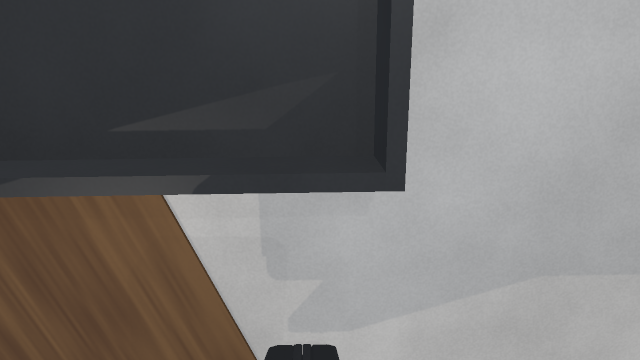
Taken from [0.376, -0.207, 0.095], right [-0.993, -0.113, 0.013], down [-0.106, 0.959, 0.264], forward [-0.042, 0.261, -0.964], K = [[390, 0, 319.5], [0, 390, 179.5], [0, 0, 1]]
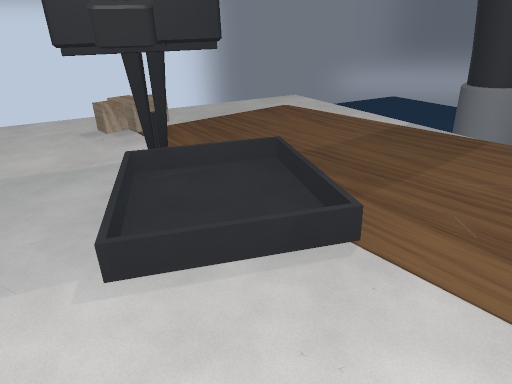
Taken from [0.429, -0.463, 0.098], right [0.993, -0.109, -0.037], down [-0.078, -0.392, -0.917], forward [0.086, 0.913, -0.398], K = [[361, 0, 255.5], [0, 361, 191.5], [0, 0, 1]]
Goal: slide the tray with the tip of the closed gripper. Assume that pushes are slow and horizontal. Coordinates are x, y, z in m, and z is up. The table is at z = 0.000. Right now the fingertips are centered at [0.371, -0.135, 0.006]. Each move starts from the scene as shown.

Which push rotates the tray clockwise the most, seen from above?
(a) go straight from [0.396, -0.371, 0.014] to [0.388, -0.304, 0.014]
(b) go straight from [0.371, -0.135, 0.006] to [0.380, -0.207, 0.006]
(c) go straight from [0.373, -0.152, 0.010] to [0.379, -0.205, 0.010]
(a)
